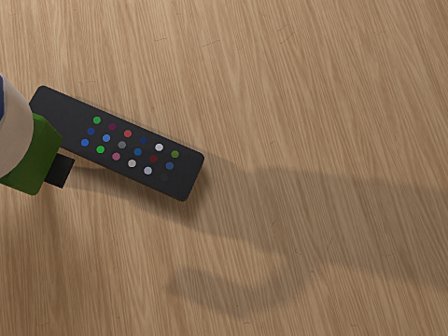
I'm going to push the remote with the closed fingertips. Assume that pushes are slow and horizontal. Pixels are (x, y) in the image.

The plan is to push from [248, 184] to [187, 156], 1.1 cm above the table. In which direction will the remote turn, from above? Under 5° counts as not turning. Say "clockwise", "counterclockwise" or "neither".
neither
